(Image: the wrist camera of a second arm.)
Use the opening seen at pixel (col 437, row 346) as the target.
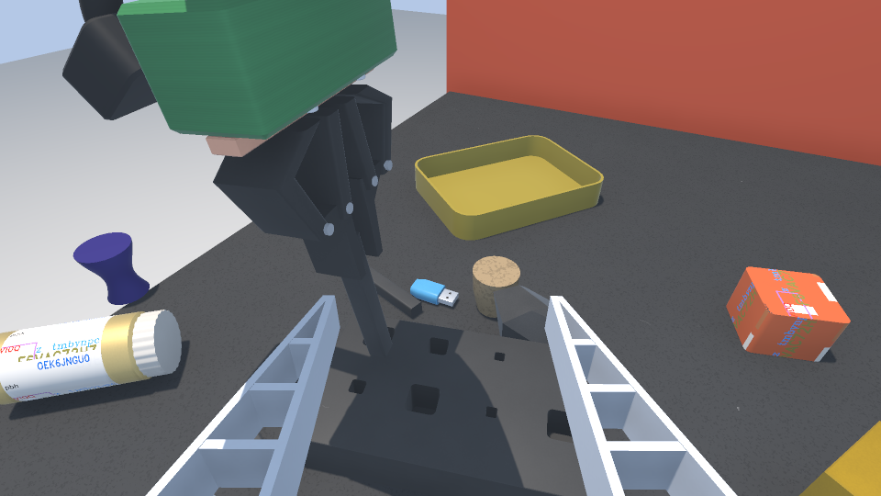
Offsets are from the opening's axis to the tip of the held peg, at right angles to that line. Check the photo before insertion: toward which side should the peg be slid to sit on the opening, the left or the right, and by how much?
The right, 34.2 mm

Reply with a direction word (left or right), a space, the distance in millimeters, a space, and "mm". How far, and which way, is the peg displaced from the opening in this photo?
left 34.2 mm

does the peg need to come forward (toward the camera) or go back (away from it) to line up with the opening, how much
back, 8.1 mm

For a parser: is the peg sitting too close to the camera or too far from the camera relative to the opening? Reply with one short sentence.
It is too close to the camera.

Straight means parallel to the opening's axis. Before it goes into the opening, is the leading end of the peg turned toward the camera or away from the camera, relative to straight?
away

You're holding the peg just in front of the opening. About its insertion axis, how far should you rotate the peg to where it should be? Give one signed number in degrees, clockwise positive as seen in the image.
-7°

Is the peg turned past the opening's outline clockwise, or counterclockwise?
clockwise

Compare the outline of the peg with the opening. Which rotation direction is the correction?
Counterclockwise

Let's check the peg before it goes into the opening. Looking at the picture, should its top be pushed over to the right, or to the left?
Right
